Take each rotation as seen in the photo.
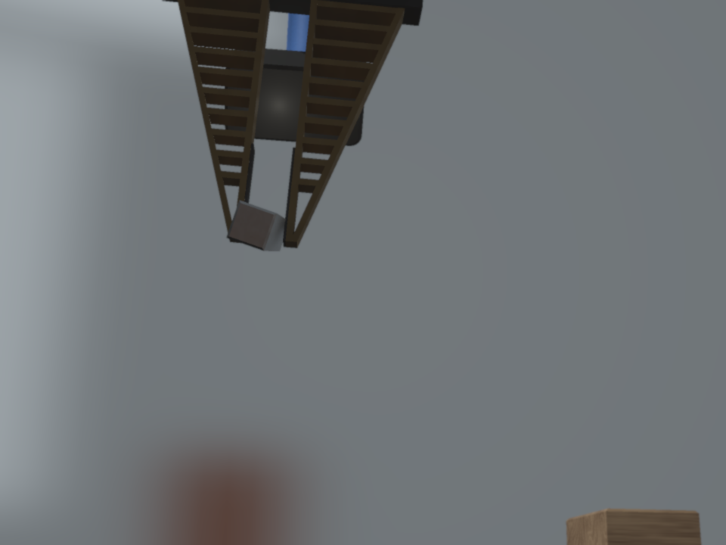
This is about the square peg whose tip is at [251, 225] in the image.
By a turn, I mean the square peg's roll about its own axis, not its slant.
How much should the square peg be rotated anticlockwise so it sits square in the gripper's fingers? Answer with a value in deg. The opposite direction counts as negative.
14
